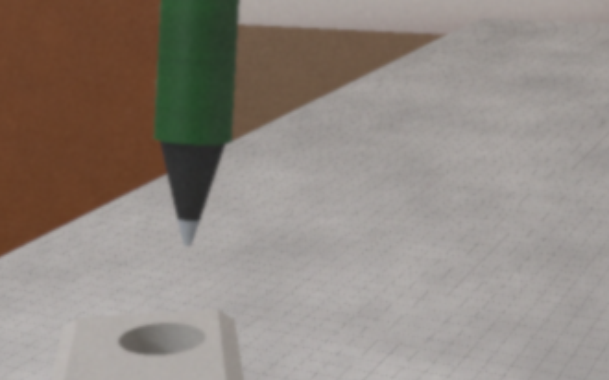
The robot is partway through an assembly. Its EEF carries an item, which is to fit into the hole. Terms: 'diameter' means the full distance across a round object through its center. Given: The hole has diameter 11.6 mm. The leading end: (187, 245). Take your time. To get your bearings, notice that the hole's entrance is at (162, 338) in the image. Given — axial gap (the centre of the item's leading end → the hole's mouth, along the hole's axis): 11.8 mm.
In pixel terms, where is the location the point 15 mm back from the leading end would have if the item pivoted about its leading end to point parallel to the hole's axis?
(182, 135)

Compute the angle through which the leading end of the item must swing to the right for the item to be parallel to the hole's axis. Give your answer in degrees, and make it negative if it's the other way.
6

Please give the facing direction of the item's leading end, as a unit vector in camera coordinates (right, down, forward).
[-0.05, 1.00, 0.06]

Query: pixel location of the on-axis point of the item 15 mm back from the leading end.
(193, 133)

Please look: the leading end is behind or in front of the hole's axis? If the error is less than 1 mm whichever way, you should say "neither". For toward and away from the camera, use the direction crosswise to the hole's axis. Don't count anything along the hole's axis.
behind

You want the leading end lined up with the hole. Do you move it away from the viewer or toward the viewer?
toward

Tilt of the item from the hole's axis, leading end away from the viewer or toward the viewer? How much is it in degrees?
5 degrees toward

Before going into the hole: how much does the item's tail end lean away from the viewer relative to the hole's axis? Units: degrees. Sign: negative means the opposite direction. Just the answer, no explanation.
5

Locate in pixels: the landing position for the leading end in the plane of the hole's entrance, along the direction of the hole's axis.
(191, 330)
